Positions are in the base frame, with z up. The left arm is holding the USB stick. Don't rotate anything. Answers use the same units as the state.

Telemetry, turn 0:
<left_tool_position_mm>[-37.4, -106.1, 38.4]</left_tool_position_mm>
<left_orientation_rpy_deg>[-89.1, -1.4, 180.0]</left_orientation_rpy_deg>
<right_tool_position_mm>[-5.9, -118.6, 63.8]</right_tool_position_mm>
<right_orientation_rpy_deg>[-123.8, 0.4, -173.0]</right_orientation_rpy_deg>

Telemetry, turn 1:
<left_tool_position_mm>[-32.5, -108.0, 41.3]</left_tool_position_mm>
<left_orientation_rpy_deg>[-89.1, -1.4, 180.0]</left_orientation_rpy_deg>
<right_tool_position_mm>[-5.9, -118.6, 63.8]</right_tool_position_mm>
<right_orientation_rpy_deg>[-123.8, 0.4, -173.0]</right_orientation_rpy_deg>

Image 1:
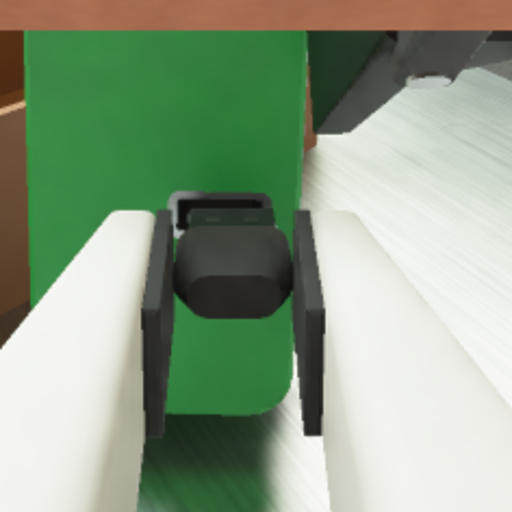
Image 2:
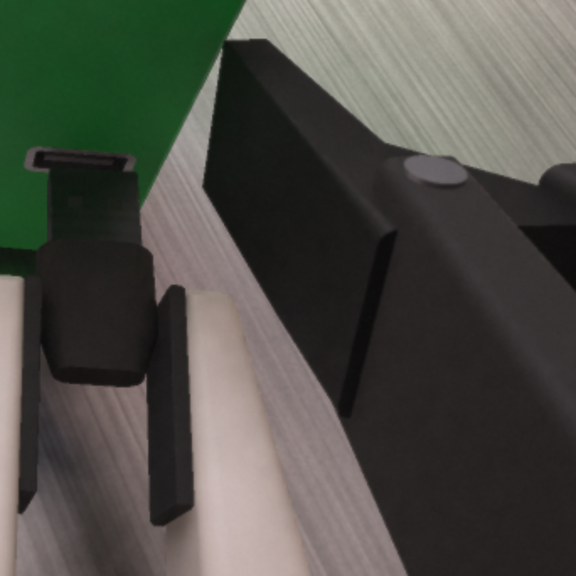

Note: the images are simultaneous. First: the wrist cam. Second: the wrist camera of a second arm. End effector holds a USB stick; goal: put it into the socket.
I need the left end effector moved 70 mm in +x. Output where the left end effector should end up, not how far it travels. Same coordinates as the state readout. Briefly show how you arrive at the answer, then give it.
Now at [-32.5, -108.0, 41.3]
Move by [70.0, 0.0, 0.0]
x: -32.5 + 70.0 = 37.5
y: -108.0 + 0.0 = -108.0
z: 41.3 + 0.0 = 41.3
Answer: [37.5, -108.0, 41.3]
